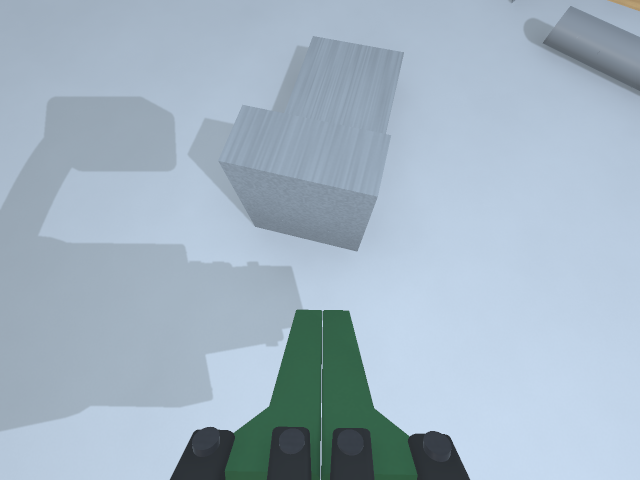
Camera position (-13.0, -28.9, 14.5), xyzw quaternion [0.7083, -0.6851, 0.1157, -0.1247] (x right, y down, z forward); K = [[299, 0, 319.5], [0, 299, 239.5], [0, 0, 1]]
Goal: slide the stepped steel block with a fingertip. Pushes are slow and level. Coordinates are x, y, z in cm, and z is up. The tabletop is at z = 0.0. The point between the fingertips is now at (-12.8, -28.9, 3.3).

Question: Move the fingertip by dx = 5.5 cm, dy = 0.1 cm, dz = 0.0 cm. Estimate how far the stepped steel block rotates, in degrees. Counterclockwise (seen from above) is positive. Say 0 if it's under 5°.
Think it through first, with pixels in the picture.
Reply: The push goes from (322, 338) to (325, 199).
In the picture, it goes mostly up.
The center of mass is at (326, 146). Projected to the push's height, it's at (327, 126).
The push's line passes through the center of mass.
Pushing up, through the center of mass, slides it with almost no turn.
Answer: 0

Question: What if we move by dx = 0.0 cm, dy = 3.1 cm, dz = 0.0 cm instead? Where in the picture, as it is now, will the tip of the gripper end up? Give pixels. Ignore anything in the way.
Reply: (236, 335)

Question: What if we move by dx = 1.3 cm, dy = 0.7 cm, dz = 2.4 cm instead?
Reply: (301, 287)

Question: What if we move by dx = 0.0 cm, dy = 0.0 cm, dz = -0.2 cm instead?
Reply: (322, 338)

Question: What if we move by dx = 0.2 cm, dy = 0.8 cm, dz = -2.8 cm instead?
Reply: (305, 334)

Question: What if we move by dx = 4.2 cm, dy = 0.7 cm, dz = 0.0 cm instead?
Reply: (307, 228)

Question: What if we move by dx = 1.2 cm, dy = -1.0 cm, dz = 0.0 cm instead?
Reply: (351, 304)

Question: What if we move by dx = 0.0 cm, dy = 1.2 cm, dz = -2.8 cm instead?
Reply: (294, 338)

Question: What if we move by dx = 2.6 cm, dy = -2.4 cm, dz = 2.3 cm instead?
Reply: (401, 252)
